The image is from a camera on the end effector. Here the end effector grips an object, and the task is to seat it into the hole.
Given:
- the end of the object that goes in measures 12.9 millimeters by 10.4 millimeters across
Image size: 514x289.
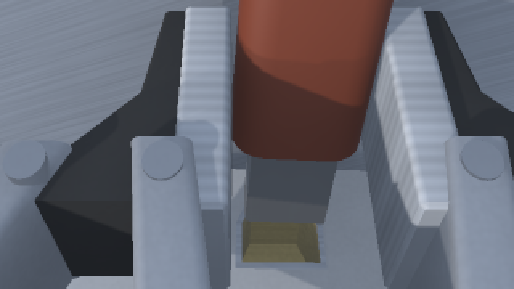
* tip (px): (282, 195)
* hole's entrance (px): (279, 230)
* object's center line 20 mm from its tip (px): (295, 110)
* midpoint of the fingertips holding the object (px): (298, 59)
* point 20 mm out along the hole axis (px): (287, 169)
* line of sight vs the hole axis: 26°
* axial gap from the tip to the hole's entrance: 10 mm
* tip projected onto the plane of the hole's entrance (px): (278, 223)

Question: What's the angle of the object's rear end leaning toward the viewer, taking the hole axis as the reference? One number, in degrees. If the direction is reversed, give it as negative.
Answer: -8

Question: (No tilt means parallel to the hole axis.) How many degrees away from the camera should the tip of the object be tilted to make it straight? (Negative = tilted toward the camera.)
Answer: 8°

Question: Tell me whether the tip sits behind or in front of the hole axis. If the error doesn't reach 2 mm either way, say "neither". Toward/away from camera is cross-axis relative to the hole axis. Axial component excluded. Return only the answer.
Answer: neither

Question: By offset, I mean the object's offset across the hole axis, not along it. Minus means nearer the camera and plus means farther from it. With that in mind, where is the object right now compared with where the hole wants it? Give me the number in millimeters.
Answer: +1 mm

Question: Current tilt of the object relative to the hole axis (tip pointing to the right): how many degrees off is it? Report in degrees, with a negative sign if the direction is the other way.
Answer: -1
